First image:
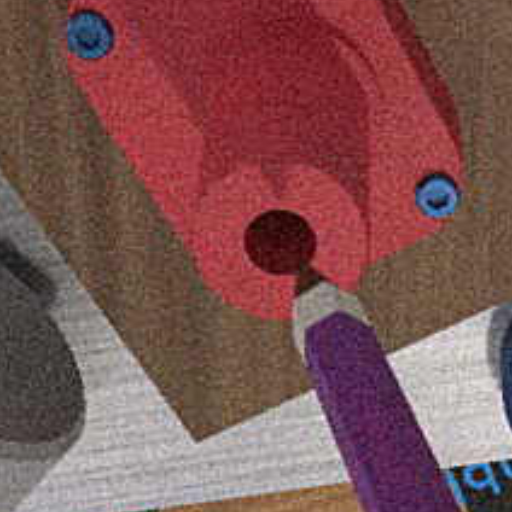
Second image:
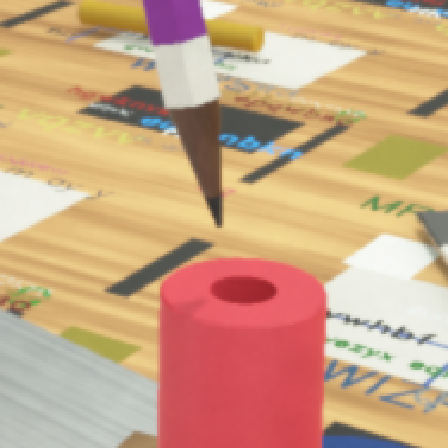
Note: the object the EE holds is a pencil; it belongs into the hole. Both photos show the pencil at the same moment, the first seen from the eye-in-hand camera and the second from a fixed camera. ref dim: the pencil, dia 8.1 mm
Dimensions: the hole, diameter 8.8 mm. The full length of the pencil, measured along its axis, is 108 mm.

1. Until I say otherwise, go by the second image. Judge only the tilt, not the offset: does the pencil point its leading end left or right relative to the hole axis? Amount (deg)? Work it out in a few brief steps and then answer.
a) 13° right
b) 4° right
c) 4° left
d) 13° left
Leading end at [219, 226]
20 mm back along its center line: [187, 77]
If it were straight, that would be at [223, 77]
The difference has a component of 35.6 px left
At about 8.01 px/mm, that's 35.6 / 8.01 = 4.4 mm
Its back end leans asin(4.4 / 20) = 13° that way, so its leading end points right
Final answer: a
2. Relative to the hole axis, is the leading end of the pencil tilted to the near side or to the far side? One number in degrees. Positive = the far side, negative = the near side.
-4
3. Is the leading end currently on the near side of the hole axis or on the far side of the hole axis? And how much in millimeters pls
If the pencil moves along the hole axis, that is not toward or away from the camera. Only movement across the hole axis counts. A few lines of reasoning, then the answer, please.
The second image: leading end at [219, 226], hole at [243, 289]
The first image: leading end at [300, 261], hole at [280, 242]
Let g be the gap along the axis, d the offset away from the second image's camera, and s the offset to the right in the second image
s ≈ -3.2 mm
In the second image it looks 7.9 mm out along the axis: 0.91 g + 0.41 d = 7.9
In the first image it looks 2.5 mm across the axis (right is positive): 0.85 d - 0.53 s = 2.5
Solving: g = 8.3 mm, d = 0.9 mm
Final answer: far side, 0.9 mm
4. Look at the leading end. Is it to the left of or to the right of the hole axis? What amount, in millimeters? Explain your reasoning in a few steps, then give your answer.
Leading end at [219, 226], hole at [243, 289]
Gap along the axis ≈ 8.3 mm
Pushed straight in, it lands at [218, 286]
Its miss has a component of 25.2 px left
Scale that way ≈ 7.82 px/mm
Offset = 25.2 / 7.82 = 3.2 mm
Final answer: left, 3.2 mm
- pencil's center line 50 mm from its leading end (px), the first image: [382, 445]
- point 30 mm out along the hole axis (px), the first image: [271, 376]
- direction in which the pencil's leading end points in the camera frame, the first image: [-0.24, -0.53, 0.81]
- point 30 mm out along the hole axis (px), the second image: [249, 67]
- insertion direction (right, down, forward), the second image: [-0.02, 0.97, 0.26]
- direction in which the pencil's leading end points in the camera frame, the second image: [0.20, 0.96, 0.19]
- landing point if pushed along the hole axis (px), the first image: [302, 227]
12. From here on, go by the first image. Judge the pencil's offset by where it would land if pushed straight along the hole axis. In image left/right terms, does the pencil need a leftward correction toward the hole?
Yes
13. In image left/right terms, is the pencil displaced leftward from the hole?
No
